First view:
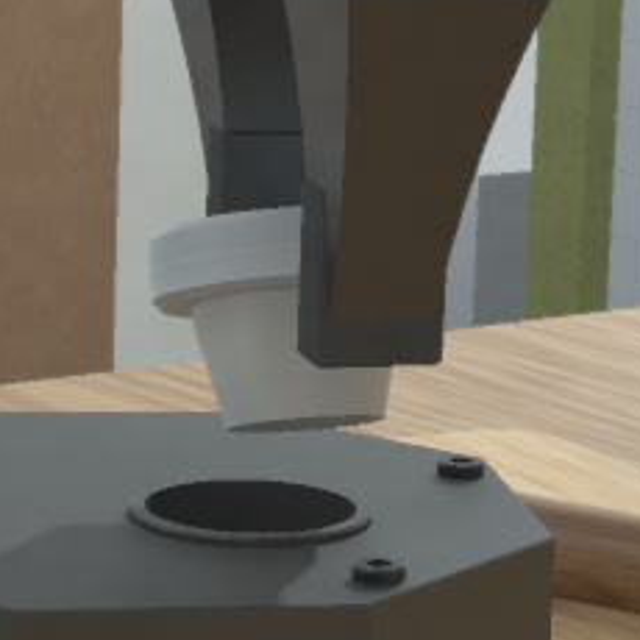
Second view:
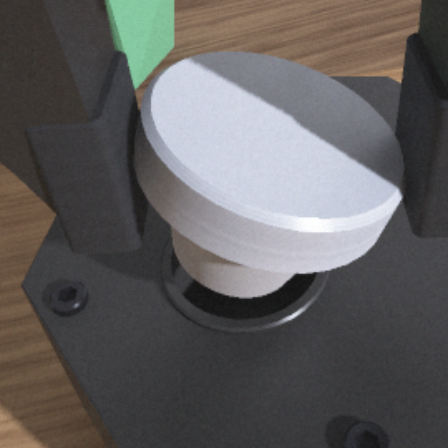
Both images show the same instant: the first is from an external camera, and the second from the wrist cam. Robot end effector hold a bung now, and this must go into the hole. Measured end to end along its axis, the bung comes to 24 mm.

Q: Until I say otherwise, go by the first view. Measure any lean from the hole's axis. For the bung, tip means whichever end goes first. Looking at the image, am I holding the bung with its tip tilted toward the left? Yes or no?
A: No
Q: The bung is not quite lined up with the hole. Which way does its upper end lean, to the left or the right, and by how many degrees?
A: To the left, 6°
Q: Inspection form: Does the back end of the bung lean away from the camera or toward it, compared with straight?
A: The back end leans 18° away from the camera.
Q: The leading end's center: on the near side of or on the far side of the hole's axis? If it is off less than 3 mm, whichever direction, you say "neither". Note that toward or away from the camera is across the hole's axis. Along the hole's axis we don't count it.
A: neither
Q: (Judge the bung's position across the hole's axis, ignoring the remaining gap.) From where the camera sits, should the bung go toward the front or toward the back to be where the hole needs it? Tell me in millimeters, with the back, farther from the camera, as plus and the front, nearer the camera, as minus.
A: -0.9 mm
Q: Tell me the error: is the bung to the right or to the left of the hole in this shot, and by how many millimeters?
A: To the right, 6.3 millimeters
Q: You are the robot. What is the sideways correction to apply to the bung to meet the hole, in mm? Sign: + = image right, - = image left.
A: -6.3 mm
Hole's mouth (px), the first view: [250, 505]
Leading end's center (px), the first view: [306, 424]
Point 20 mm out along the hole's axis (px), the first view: [256, 340]
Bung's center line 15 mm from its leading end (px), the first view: [297, 298]
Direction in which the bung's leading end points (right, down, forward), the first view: [0.08, 0.99, -0.13]
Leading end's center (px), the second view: [234, 244]
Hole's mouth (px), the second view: [244, 254]
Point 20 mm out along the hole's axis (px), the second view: [235, 166]
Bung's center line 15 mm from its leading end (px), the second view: [262, 172]
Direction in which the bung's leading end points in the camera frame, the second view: [-0.26, 0.75, 0.60]
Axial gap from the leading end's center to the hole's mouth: 9.9 mm
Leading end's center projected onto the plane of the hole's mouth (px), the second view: [239, 285]
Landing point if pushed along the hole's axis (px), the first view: [303, 505]
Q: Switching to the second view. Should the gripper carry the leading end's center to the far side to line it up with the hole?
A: Yes
